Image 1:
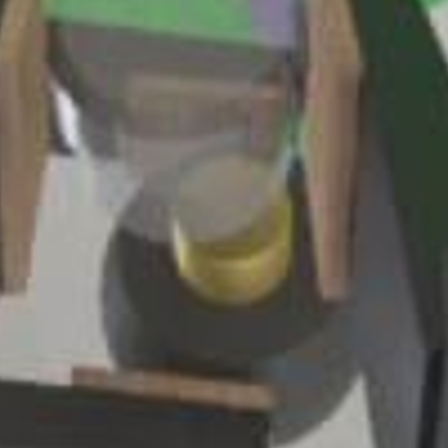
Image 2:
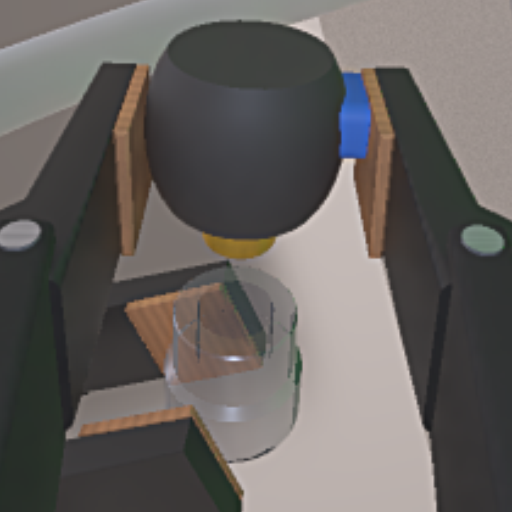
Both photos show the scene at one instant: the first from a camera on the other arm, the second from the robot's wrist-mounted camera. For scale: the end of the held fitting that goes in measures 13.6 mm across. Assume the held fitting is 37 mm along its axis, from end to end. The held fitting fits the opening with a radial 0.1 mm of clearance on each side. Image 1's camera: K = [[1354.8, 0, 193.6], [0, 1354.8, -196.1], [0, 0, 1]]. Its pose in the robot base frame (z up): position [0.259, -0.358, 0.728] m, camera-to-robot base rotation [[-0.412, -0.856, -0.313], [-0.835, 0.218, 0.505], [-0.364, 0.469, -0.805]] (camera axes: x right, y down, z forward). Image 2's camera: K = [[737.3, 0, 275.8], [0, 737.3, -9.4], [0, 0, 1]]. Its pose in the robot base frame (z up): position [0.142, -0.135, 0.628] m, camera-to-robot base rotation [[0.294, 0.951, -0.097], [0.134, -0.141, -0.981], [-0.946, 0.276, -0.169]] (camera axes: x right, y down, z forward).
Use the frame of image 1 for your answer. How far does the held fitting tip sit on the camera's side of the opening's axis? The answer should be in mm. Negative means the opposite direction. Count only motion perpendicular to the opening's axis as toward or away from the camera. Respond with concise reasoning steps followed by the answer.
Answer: Image 1: tip at [231, 208], opening at [185, 147]
Image 2: tip at [239, 235], opening at [235, 308]
Let g be the gap along the axis, d the offset away from image 1's camera, and s the offset to the right in image 1
s ≈ 4.6 mm
In image 1 it looks 7.1 mm out along the axis: 0.52 g - 0.85 d + 0.03 s = 7.1
In image 2 it looks 12.2 mm out along the axis: 0.73 g - 0.12 d + 0.68 s = 12.2
Solving: g = 12.3 mm, d = -0.7 mm
=> 0.7
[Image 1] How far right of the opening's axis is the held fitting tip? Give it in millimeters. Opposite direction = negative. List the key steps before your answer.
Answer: Tip at [231, 208], opening at [185, 147]
Gap along the axis ≈ 12.4 mm
Pushed straight in, it lands at [229, 150]
Its miss has a component of 43.3 px right
Scale that way ≈ 9.31 px/mm
Offset = 43.3 / 9.31 = 4.7 mm
=> 4.7
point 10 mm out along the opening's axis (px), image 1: [189, 195]
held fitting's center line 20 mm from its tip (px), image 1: [237, 285]
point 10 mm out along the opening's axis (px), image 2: [237, 263]
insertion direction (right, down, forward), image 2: [-0.05, 0.94, 0.34]
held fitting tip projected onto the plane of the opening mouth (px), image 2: [237, 289]
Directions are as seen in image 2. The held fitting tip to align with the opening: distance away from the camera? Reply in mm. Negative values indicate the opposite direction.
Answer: -4.7
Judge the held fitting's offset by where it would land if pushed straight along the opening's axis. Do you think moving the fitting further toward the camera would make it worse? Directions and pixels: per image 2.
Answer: No
